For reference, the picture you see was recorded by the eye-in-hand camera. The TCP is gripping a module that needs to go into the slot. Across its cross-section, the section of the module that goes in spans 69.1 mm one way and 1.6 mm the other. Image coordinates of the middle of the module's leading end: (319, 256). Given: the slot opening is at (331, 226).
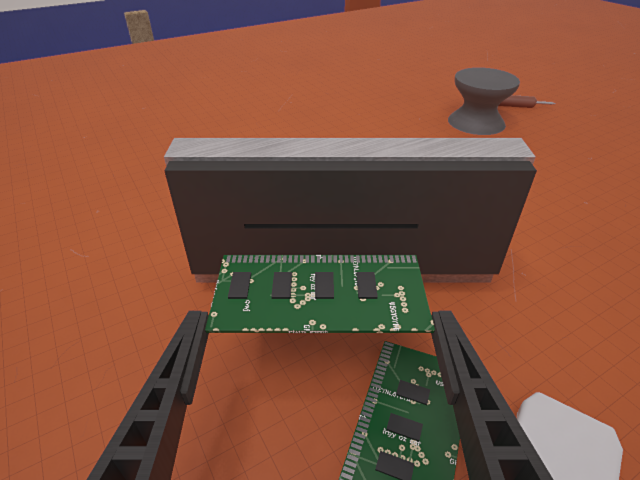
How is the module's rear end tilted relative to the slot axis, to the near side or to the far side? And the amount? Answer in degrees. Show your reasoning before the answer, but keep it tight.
If it were straight, the module would be seen about 42° from end-on
It's seen about 42° from end-on
Its rear end leans 42 - 42 = 0°
Answer: 0 degrees
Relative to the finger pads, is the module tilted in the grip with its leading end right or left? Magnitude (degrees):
0 degrees
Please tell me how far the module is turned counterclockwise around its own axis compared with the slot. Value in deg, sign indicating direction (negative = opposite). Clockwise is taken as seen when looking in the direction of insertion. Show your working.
Across its leading end, its midline runs from (227, 256) to (412, 256)
Matched to the slot, that would run from (227, 256) to (412, 256)
So it's rolled about 0°
Answer: 0
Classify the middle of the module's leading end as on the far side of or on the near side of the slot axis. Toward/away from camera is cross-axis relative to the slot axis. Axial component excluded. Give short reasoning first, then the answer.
Leading end at (319, 256), slot at (331, 226)
Gap along the axis ≈ 21.1 mm
Pushed straight in, it lands at (319, 220)
Its miss has a component of 5.8 px to the near side
Scale that way ≈ 1.98 px/mm
Offset = 5.8 / 1.98 = 2.9 mm
Answer: Near side
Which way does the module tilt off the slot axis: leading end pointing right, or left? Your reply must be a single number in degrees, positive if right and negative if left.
0
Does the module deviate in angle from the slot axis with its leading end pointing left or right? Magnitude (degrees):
0 degrees
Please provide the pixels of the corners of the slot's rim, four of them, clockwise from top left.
(245, 223), (417, 223), (416, 228), (246, 228)
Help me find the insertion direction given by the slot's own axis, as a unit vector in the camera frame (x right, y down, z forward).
[0.00, -0.64, 0.77]
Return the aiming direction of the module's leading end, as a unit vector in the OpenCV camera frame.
[0.00, -0.64, 0.77]
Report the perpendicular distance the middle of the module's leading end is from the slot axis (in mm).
5.3
